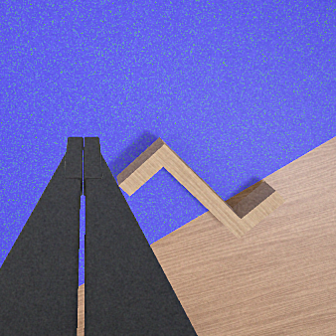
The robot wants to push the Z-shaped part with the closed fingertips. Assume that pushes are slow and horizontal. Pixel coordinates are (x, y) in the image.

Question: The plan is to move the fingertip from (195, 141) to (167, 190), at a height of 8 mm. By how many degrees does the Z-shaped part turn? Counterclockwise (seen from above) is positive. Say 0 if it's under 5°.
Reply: 29
